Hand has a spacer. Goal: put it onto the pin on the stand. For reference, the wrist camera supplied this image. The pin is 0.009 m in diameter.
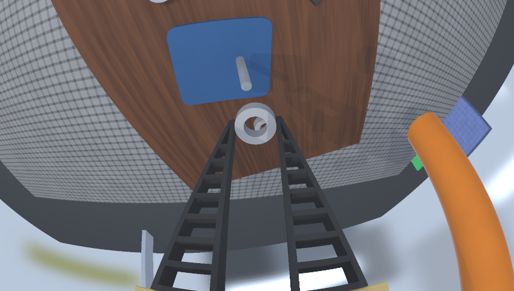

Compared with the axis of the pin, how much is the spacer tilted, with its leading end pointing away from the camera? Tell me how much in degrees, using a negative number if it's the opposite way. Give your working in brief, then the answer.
Leading end at (255, 120)
10 mm back along its center line: (255, 126)
If it were straight, that would be at (257, 129)
The difference has a component of 2.6 px toward the camera
At about 0.94 px/mm, that's 2.6 / 0.94 = 2.8 mm
Its tail end leans asin(2.8 / 10) = 16° that way, so its leading end points away from the camera
Answer: +16
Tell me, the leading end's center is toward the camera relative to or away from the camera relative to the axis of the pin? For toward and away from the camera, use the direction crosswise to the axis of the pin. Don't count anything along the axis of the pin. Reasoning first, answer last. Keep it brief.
Leading end at (255, 120), pin at (246, 86)
Gap along the axis ≈ 27.1 mm
Pushed straight on, it lands at (250, 100)
Its miss has a component of 14.9 px away from the camera
Scale that way ≈ 0.94 px/mm
Offset = 14.9 / 0.94 = 15.9 mm
Answer: Away
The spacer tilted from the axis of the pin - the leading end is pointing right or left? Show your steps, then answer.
Leading end at (255, 120)
10 mm back along its center line: (255, 126)
If it were straight, that would be at (257, 129)
The difference has a component of 1.8 px left
At about 1.32 px/mm, that's 1.8 / 1.32 = 1.4 mm
Its tail end leans asin(1.4 / 10) = 8° that way, so its leading end points right
Answer: Right
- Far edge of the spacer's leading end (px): (259, 137)
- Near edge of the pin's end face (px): (245, 82)
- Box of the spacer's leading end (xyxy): [235, 102, 275, 137]
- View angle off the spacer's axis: 27°
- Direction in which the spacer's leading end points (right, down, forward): [-0.01, -0.56, 0.83]
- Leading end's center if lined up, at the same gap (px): (251, 105)
